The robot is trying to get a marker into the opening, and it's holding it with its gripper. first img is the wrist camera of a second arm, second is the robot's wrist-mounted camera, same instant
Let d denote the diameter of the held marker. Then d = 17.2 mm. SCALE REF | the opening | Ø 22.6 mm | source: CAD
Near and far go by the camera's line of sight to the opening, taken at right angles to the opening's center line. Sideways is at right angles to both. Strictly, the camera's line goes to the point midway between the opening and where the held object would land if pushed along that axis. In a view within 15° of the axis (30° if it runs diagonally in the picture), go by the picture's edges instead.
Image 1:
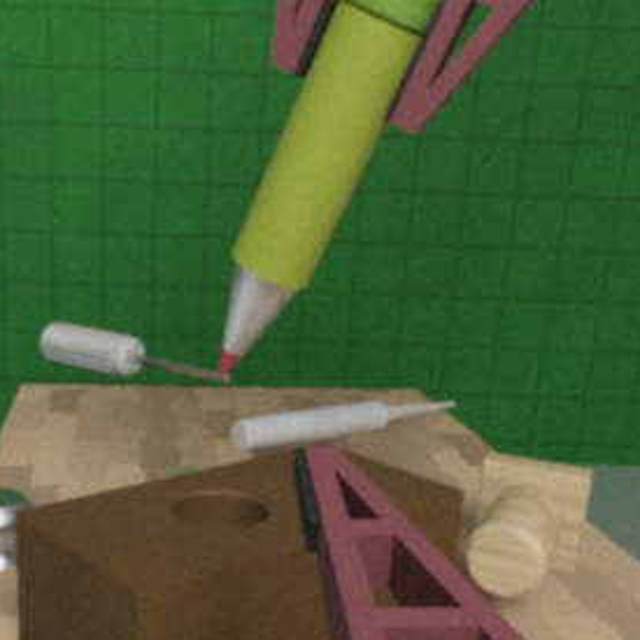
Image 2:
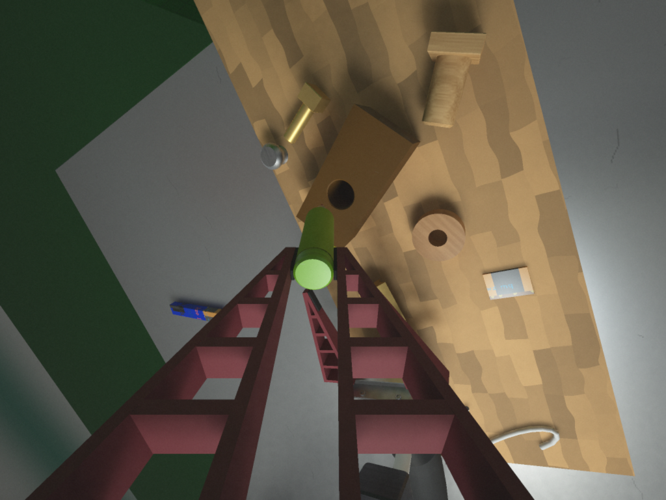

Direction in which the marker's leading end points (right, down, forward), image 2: [0.00, -0.48, 0.88]
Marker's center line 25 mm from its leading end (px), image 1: (267, 274)
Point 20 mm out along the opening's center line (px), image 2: (329, 200)
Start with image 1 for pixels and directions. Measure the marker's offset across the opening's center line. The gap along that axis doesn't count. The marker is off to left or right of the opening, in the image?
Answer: Left
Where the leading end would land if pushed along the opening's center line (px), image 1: (216, 508)
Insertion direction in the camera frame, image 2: [0.40, -0.36, 0.84]
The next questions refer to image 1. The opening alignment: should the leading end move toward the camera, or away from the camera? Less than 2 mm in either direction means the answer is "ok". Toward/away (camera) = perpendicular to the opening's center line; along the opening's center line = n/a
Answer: ok
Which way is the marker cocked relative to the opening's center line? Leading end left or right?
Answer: Left
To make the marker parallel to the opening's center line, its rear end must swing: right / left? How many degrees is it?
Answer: 20° left
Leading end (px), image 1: (222, 374)
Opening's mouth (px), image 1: (220, 507)
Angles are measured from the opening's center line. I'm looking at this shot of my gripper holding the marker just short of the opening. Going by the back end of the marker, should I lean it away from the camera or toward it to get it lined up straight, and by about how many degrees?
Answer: Away from the camera, 13°
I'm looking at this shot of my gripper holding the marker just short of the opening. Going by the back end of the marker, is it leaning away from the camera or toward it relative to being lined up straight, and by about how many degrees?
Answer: Toward the camera, 13°
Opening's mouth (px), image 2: (340, 194)
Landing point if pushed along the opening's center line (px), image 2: (339, 195)
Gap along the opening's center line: 32.1 mm
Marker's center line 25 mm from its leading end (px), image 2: (319, 219)
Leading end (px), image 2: (321, 205)
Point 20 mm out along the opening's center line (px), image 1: (224, 425)
